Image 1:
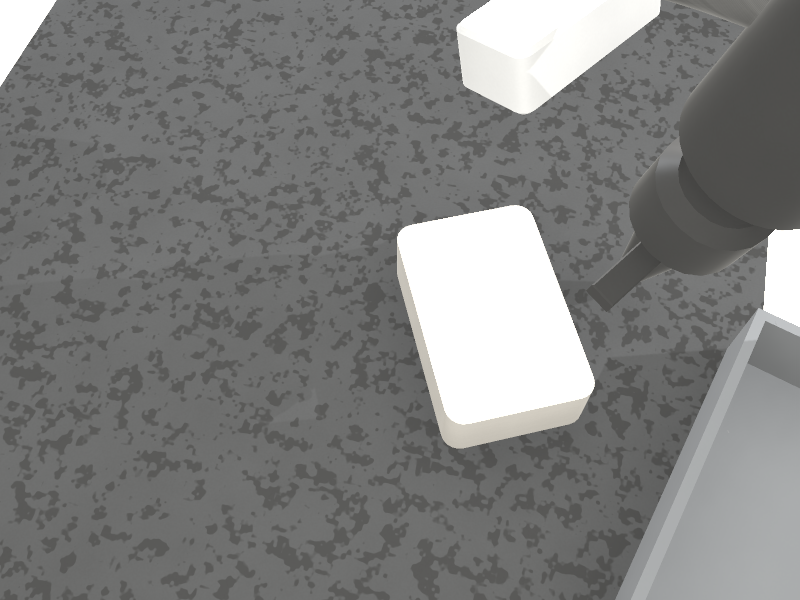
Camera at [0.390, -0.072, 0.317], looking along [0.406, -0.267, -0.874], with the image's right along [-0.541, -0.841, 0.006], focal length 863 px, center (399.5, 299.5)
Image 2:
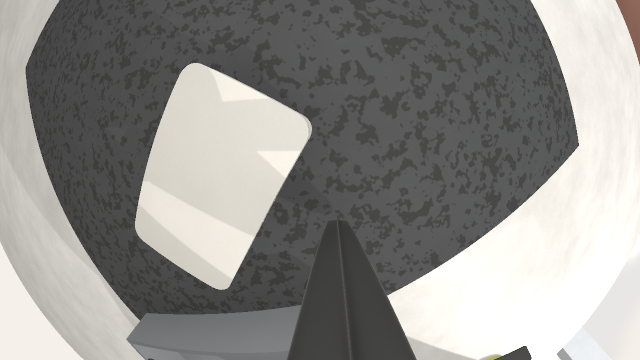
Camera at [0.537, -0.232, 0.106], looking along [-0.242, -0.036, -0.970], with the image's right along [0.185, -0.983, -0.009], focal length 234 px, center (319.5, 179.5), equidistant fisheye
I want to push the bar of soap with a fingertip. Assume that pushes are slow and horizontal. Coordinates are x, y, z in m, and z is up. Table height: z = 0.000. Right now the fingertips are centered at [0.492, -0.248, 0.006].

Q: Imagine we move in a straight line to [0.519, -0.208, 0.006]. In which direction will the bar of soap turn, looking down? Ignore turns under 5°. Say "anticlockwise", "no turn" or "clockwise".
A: anticlockwise

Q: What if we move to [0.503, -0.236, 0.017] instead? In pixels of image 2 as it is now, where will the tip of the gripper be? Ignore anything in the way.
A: [315, 206]

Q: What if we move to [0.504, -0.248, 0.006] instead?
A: [342, 200]
